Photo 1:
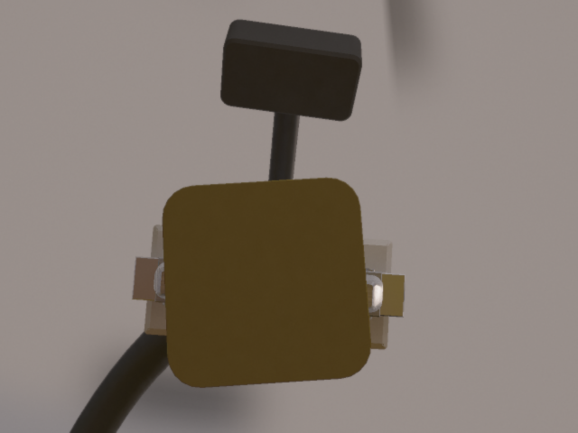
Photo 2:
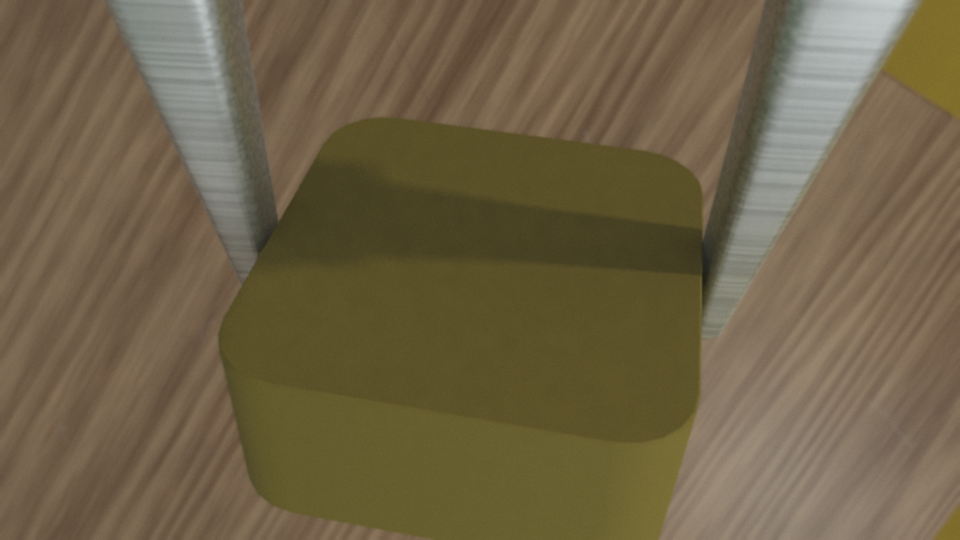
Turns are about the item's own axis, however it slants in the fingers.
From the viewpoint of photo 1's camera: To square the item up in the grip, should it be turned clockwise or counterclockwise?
Clockwise
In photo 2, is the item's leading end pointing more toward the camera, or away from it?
Away
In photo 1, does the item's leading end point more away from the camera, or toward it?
Toward
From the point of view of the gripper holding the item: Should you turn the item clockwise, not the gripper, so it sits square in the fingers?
No
